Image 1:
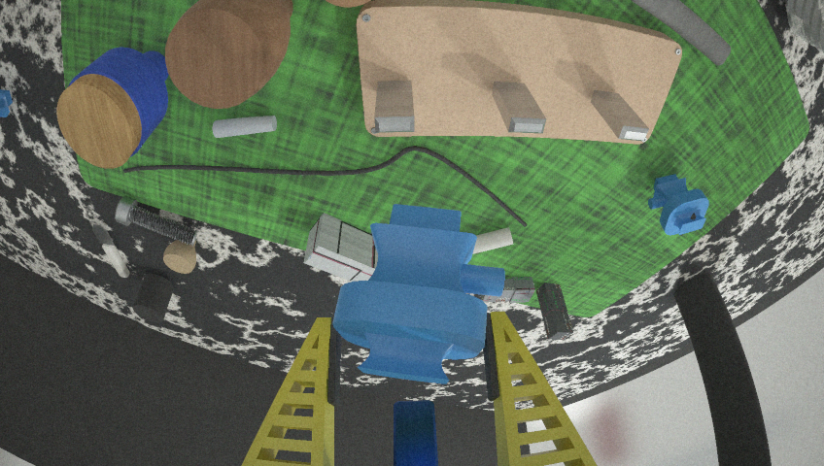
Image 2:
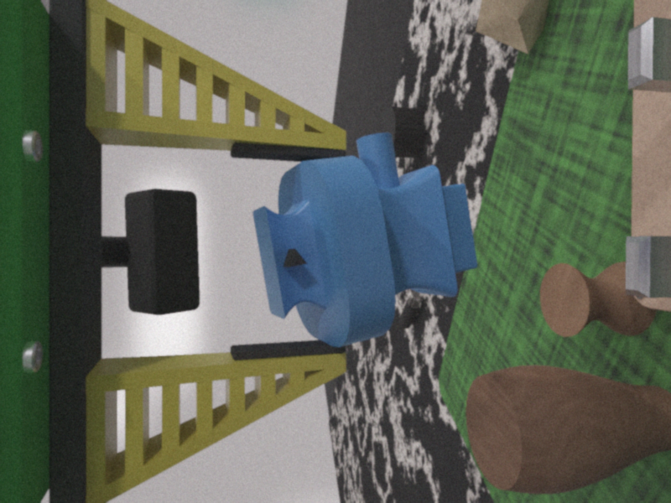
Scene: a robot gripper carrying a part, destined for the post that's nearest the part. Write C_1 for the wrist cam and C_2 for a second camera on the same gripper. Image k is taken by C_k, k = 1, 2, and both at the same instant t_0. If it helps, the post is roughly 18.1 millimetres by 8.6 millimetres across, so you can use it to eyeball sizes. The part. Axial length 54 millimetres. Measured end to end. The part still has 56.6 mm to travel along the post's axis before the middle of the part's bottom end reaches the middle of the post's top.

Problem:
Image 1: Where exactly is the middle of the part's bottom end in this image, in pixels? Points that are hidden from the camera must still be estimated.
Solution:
(426,217)
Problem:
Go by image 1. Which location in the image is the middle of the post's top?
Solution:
(394,126)
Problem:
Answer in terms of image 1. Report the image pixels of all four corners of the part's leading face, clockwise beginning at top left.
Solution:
(392,203), (461,210), (458,230), (395,223)
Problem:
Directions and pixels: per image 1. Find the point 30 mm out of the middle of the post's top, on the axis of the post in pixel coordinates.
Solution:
(394,167)
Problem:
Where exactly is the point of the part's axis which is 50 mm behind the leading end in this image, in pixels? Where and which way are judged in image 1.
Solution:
(405,364)
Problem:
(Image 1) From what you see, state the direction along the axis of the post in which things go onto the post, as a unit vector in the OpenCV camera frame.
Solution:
[-0.03, -0.76, 0.65]
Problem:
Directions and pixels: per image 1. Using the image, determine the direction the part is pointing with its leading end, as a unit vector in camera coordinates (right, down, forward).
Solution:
[0.14, -0.87, 0.48]
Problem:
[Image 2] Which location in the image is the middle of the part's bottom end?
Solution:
(456,227)
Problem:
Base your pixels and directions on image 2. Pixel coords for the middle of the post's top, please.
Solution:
(632,266)
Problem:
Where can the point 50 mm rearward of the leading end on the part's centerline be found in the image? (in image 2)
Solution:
(283,259)
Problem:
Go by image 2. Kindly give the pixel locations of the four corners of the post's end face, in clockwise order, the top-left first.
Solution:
(626,242), (638,242), (638,290), (625,289)
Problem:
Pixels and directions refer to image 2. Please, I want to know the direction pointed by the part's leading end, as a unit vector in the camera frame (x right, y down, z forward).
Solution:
[0.91, -0.17, 0.37]
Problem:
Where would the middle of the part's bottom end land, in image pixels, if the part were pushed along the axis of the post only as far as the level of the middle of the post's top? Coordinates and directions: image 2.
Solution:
(633,229)
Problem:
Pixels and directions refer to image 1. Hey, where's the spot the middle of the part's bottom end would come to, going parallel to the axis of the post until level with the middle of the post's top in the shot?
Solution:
(418,127)
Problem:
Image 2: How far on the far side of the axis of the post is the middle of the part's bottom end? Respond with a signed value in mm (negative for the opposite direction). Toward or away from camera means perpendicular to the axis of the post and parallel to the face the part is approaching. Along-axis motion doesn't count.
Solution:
-1
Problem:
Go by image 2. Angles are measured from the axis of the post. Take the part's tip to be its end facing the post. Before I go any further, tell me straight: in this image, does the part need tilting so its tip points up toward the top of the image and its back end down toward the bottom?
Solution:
No
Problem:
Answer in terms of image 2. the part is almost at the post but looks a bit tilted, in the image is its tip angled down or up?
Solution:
its tip is angled up.
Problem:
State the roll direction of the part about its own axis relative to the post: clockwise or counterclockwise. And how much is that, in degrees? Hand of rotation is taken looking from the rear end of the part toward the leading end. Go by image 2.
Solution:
counterclockwise, 1°
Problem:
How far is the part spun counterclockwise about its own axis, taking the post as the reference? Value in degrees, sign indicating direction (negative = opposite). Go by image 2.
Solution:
1
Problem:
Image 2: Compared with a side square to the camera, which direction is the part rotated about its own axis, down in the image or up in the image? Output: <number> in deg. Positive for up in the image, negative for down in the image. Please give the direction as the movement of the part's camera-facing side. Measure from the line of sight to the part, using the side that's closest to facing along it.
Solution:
-3
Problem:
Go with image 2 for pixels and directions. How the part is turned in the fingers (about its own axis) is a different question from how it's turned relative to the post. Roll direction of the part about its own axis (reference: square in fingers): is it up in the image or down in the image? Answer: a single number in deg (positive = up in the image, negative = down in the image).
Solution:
1
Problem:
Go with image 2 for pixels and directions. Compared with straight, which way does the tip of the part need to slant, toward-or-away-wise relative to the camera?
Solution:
Toward the camera
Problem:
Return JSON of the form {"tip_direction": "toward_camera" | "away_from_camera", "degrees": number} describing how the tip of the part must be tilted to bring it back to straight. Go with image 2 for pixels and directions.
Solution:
{"tip_direction": "toward_camera", "degrees": 12}
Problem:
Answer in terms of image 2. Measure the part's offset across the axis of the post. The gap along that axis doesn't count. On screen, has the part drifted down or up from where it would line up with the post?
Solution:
Up
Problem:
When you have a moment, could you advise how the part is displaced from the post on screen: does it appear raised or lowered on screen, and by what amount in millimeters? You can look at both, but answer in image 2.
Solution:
Raised, 11 mm
